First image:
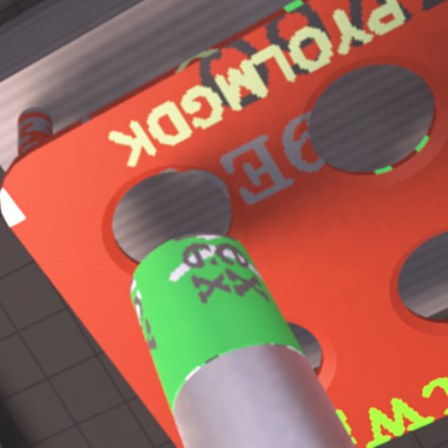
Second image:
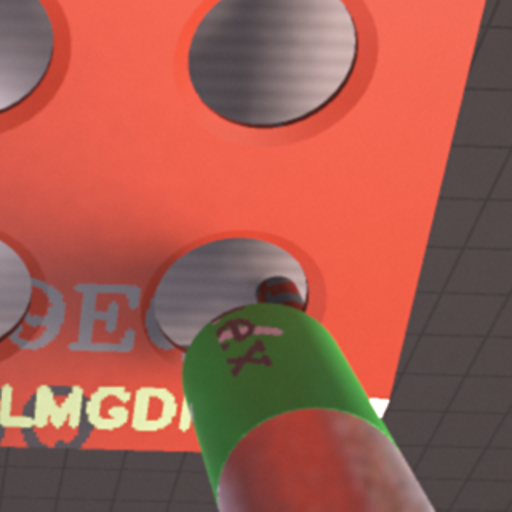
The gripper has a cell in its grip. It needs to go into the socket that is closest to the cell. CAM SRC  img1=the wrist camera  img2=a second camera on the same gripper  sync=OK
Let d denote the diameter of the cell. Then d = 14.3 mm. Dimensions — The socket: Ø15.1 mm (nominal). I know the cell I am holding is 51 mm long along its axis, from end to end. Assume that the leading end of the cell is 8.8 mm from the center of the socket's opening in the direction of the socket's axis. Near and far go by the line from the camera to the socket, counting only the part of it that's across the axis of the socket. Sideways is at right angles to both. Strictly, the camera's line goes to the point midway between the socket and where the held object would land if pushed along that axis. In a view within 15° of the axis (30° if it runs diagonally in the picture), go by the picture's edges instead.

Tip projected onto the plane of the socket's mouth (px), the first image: (174, 228)
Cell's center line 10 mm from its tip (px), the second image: (294, 450)
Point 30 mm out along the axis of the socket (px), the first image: (239, 439)
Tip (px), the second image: (261, 374)
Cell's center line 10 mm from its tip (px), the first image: (223, 351)
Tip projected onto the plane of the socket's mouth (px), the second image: (234, 305)
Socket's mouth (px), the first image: (173, 226)
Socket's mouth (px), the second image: (233, 307)
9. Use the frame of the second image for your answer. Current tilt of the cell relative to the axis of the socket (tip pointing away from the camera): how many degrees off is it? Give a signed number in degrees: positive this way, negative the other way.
+11
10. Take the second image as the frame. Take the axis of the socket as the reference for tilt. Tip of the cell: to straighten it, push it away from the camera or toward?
Toward
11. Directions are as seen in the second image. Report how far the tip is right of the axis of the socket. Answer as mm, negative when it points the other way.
+0.1
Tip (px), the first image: (189, 276)
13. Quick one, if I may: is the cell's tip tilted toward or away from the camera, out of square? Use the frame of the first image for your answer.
Toward
